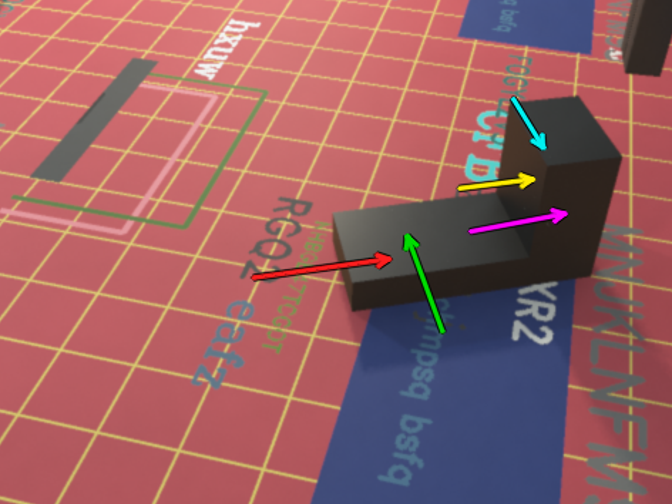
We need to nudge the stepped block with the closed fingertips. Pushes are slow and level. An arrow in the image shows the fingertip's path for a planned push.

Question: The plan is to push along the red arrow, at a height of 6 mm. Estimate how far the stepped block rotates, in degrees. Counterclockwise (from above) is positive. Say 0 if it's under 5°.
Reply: 0
